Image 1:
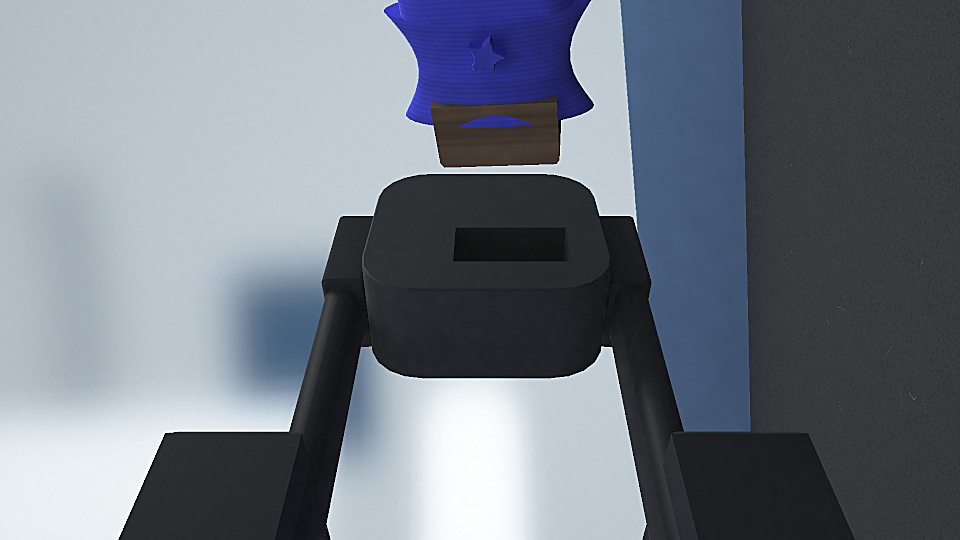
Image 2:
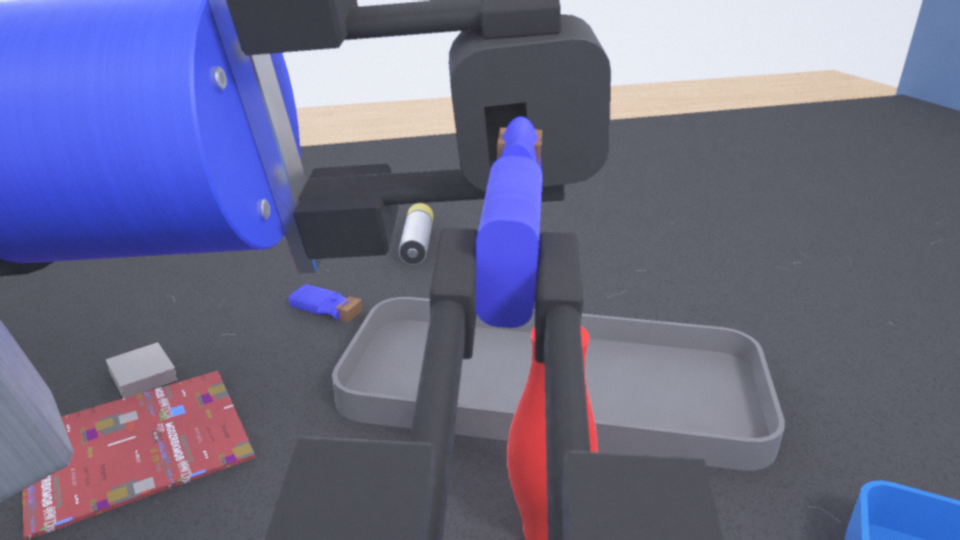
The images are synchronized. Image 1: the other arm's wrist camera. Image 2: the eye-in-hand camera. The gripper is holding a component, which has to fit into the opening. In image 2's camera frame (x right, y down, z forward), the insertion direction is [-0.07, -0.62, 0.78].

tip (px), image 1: (502, 149)
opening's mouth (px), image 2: (507, 138)
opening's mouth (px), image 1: (511, 243)
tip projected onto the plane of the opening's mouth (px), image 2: (512, 132)
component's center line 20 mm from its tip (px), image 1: (487, 6)
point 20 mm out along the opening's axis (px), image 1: (514, 115)
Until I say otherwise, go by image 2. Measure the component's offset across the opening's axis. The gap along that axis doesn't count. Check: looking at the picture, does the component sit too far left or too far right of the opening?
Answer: Too far right
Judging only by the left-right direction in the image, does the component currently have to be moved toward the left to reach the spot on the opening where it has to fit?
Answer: Yes
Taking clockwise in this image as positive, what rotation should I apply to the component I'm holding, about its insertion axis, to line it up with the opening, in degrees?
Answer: -6.4°
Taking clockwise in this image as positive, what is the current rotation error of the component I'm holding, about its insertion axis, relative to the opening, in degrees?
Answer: +6.4°
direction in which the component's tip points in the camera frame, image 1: [0.11, 0.73, 0.68]
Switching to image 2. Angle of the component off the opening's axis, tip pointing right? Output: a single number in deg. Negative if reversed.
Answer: 8.0
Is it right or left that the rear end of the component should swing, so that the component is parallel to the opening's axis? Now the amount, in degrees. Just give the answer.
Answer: right, 8.0 degrees
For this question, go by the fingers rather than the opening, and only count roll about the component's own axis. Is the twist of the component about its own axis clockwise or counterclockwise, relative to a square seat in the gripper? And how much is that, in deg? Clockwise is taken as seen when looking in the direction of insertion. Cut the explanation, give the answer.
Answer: clockwise, 0.1 degrees
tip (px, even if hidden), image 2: (519, 163)
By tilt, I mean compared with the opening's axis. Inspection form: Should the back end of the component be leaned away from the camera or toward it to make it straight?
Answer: The back end should be leaned 7.3° away from the camera.
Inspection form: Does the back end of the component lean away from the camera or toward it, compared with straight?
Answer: The back end leans 7.3° toward the camera.
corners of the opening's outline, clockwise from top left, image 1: (455, 227), (565, 227), (572, 261), (453, 261)
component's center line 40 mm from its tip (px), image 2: (507, 260)
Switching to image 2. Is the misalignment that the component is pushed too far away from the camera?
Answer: No
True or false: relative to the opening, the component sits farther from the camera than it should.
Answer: False
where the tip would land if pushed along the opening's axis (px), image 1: (501, 239)
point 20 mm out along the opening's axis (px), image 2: (517, 182)
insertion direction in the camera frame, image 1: [0.00, 0.83, 0.56]
